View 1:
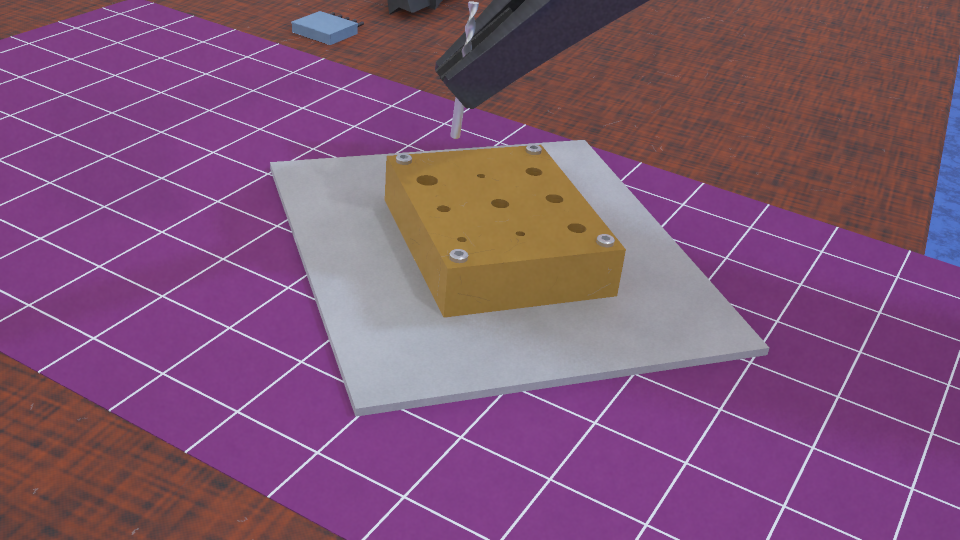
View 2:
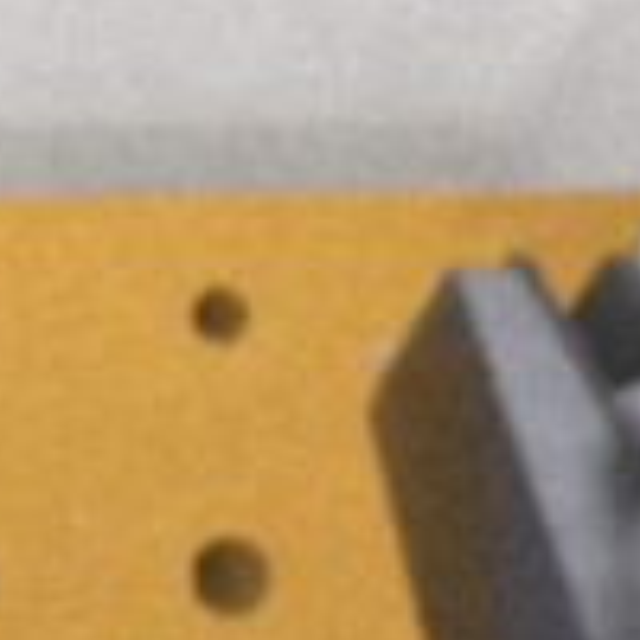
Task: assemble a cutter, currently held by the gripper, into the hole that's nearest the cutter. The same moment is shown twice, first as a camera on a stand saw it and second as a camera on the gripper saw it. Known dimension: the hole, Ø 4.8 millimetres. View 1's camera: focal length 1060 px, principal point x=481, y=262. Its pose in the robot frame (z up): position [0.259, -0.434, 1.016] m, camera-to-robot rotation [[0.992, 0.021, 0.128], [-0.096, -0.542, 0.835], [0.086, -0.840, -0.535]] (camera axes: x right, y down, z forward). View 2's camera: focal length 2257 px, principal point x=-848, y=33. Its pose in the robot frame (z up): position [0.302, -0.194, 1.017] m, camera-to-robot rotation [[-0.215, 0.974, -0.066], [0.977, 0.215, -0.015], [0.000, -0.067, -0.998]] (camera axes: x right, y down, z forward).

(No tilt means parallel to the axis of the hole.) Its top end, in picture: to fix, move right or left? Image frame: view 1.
left
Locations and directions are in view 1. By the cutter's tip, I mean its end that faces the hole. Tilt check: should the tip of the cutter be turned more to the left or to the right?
right
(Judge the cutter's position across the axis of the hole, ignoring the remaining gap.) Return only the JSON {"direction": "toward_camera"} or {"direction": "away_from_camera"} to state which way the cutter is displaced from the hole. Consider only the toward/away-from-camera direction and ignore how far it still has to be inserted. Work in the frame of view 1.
{"direction": "toward_camera"}
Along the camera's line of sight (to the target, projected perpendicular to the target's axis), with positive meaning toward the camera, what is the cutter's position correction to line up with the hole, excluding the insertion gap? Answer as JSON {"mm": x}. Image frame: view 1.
{"mm": -1}
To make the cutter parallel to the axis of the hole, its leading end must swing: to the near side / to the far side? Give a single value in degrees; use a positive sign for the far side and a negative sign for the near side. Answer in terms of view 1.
-7
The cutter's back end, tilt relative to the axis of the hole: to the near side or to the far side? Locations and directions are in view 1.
near side
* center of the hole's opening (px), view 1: x=443, y=208
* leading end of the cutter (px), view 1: x=455, y=136
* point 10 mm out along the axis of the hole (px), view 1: x=445, y=184
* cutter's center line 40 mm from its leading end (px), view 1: x=469, y=31
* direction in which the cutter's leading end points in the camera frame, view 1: [-0.13, 0.77, 0.63]
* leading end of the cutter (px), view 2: x=393, y=361
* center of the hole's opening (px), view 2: x=220, y=316
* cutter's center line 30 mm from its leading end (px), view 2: x=612, y=406
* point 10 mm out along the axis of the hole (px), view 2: x=280, y=323
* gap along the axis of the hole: 29 mm
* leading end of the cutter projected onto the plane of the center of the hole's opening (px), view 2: x=201, y=334
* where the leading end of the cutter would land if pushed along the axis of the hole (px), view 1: x=449, y=210
